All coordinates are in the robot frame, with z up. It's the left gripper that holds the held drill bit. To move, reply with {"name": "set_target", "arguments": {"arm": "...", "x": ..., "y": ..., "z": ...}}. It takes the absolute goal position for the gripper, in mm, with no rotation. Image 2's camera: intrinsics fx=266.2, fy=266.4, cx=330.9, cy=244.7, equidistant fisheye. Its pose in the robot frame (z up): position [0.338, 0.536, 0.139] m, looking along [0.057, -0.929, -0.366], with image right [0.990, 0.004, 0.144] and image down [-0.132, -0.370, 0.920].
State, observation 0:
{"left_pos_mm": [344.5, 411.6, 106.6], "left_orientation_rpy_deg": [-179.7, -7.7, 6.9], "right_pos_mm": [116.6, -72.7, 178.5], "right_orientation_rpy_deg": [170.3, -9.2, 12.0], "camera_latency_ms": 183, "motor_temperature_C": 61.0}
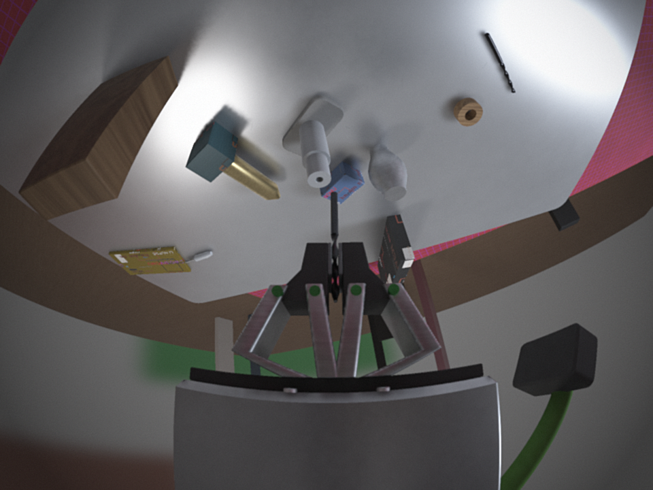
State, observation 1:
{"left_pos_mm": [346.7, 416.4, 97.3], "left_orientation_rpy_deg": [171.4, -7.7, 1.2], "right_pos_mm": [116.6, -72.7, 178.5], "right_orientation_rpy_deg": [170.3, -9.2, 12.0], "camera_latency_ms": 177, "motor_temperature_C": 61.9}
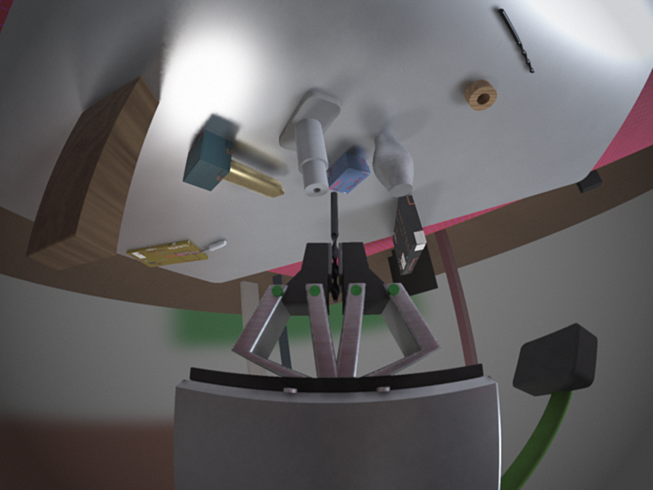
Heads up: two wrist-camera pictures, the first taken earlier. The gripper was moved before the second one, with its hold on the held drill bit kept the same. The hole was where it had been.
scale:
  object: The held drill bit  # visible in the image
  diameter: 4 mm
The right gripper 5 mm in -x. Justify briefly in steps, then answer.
Now at [116.6, -72.7, 178.5]
Move by [-5.0, 0.0, 0.0]
x: 116.6 - 5.0 = 111.6
y: -72.7 + 0.0 = -72.7
z: 178.5 + 0.0 = 178.5
So: {"name": "set_target", "arguments": {"arm": "right", "x": 111.6, "y": -72.7, "z": 178.5}}
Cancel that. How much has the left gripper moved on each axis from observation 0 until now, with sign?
[2.2, 4.8, -9.3]
